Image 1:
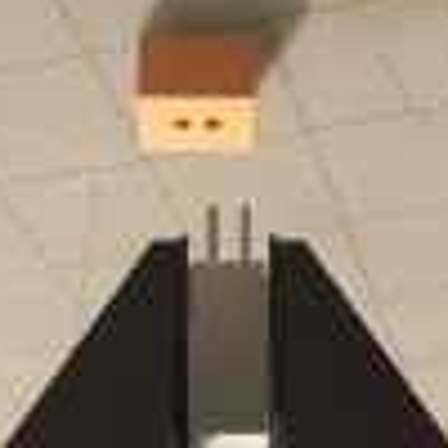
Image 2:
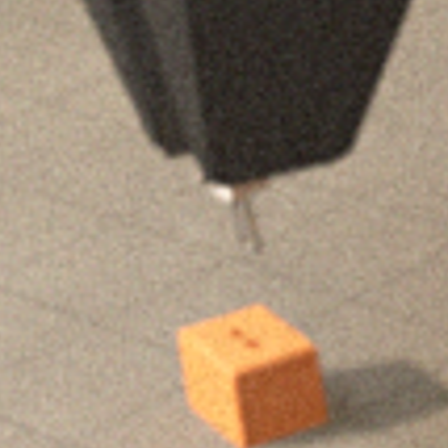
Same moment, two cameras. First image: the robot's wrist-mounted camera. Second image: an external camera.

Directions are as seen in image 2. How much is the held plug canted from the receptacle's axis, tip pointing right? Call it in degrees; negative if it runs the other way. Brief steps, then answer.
Tip at (249, 248)
10 mm back along its center line: (229, 162)
If it were straight, that would be at (236, 160)
The difference has a component of 7.3 px left
At about 9.85 px/mm, that's 7.3 / 9.85 = 0.7 mm
Its back end leans asin(0.7 / 10) = 4° that way, so its tip points right
Answer: 4
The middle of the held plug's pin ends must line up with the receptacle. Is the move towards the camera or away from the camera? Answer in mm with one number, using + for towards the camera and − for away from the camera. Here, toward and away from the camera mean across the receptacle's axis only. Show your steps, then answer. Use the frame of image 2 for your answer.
Image 2: tip at (249, 248), receptacle at (247, 337)
Image 1: tip at (228, 208), receptacle at (197, 124)
Let g be the gap along the axis, d the offset away from image 2's camera, and s the offset to the right in image 2
s ≈ 1.6 mm
In image 2 it looks 9.3 mm out along the axis: 0.9 g + 0.44 d = 9.3
In image 1 it looks 3.5 mm across the axis (right is positive): -0.93 d + 0.36 s = 3.5
Solving: g = 11.9 mm, d = -3.1 mm
Answer: -3.1
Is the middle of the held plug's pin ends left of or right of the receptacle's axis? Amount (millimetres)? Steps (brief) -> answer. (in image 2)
Tip at (249, 248), receptacle at (247, 337)
Gap along the axis ≈ 11.8 mm
Pushed straight in, it lands at (263, 348)
Its miss has a component of 14.9 px right
Scale that way ≈ 9.47 px/mm
Offset = 14.9 / 9.47 = 1.6 mm
Answer: 1.6 mm right
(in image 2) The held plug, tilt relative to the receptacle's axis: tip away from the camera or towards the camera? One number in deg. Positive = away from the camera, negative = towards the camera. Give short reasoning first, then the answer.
If it were straight, the held plug would be seen about 66° from end-on
It's seen about 64° from end-on
Its back end leans 66 - 64 = 2° towards the camera, so its tip points away from the camera
Answer: 2
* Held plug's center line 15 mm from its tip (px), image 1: (228, 334)
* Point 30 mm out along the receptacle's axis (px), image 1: (193, 356)
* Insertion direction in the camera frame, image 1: [0.00, -0.74, 0.67]
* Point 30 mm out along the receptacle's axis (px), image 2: (208, 78)
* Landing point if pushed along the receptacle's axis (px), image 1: (228, 123)
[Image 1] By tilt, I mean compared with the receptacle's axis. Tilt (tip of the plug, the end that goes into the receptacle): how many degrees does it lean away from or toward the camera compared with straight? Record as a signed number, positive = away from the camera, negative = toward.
-5°
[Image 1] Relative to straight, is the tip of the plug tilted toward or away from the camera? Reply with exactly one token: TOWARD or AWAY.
TOWARD
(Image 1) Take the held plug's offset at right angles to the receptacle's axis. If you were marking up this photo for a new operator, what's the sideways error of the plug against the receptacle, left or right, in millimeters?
Right, 3.5 mm
